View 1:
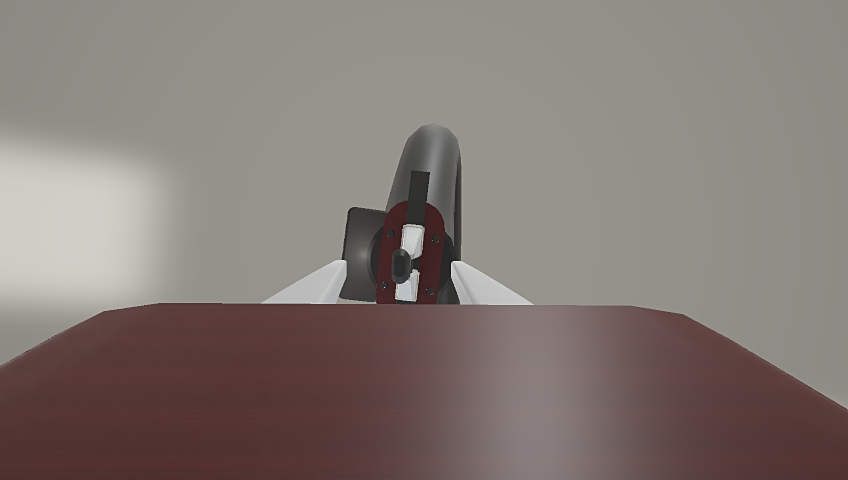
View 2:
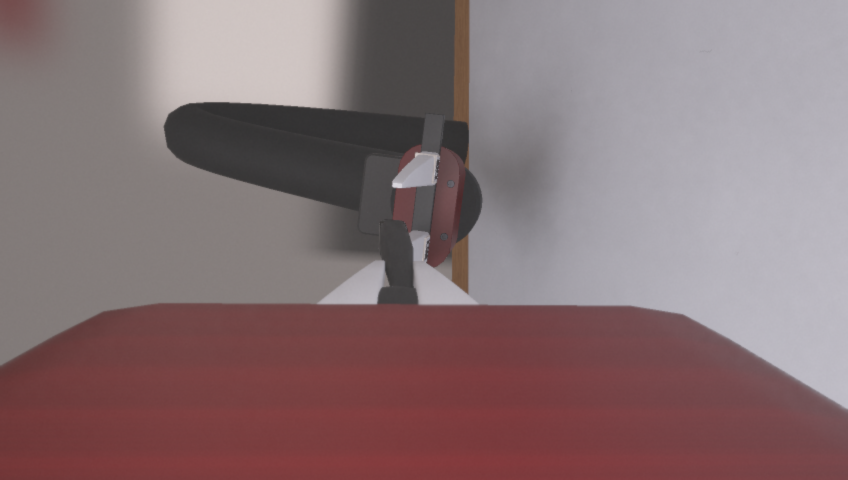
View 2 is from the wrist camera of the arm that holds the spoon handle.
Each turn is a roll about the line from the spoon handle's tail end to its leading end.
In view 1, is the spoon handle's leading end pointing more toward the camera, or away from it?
Toward
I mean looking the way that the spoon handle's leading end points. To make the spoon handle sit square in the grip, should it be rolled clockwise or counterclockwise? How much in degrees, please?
4.5° counterclockwise
